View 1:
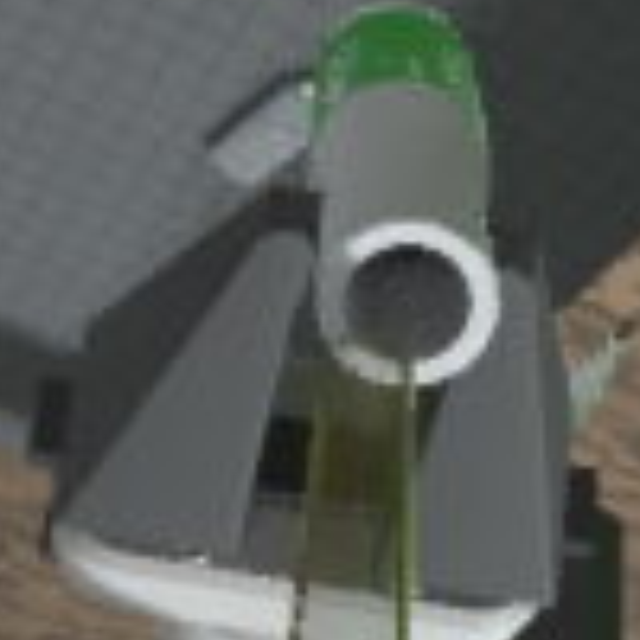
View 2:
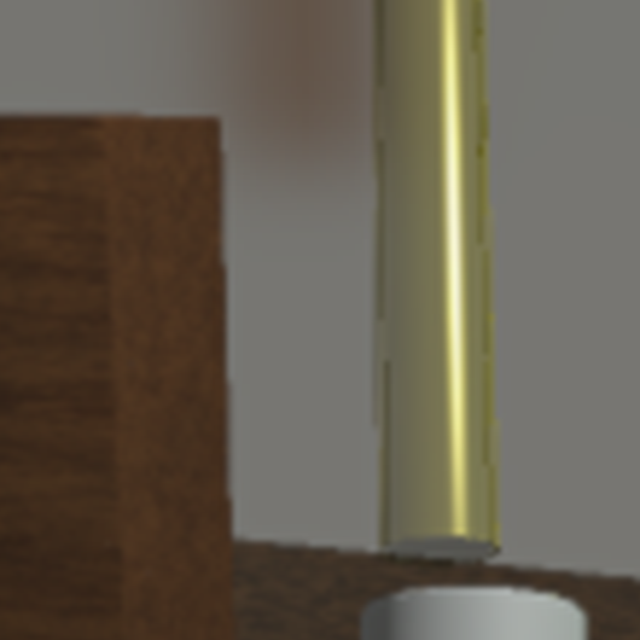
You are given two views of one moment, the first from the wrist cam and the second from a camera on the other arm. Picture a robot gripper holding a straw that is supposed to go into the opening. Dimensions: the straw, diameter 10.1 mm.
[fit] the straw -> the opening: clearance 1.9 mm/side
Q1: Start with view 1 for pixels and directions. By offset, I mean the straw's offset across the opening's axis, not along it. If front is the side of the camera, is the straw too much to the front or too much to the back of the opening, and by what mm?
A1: Too much to the back, 6.4 mm.
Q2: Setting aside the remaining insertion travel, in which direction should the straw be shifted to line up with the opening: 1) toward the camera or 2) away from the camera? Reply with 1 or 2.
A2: 1
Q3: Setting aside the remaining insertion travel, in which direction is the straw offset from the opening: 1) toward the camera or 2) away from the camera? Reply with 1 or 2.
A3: 2
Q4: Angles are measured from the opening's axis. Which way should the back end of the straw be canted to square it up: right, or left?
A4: It should be canted right.
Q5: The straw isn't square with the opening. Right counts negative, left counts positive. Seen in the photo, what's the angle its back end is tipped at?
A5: 2°
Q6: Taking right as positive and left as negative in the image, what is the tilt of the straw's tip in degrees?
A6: 2°
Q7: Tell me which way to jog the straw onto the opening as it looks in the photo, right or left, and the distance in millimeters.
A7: Right, 4.5 millimeters
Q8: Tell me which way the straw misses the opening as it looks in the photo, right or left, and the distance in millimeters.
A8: Left, 4.5 millimeters
